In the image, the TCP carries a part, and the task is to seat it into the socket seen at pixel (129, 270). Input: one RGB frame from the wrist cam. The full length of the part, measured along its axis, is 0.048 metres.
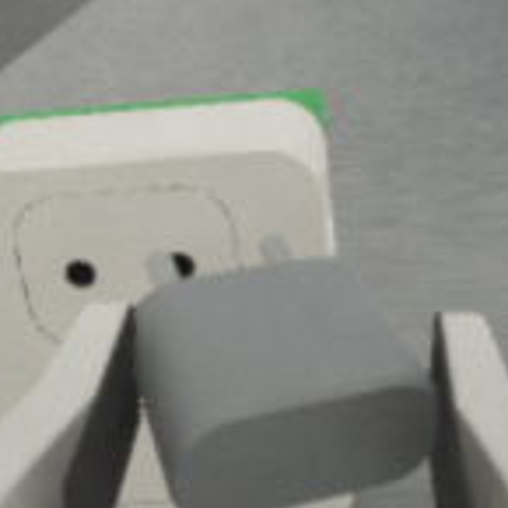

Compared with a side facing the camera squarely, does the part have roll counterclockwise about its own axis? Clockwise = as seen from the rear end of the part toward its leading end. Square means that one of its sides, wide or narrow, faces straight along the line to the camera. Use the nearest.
No
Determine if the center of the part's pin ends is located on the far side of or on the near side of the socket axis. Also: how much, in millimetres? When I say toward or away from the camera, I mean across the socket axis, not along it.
20.8 mm to the near side
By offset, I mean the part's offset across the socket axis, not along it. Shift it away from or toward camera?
Away
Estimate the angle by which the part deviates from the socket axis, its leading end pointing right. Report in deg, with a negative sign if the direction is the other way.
-20
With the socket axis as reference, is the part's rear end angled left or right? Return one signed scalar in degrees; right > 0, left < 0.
20
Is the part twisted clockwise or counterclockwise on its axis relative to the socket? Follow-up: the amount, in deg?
6° clockwise
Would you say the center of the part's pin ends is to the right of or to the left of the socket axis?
Right
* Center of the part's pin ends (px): (214, 252)
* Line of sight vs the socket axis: 32°
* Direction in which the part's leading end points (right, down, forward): [-0.32, -0.42, 0.85]
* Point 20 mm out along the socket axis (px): (110, 329)
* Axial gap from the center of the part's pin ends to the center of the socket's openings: 22.0 mm
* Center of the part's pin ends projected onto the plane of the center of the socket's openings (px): (225, 193)
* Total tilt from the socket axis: 20°
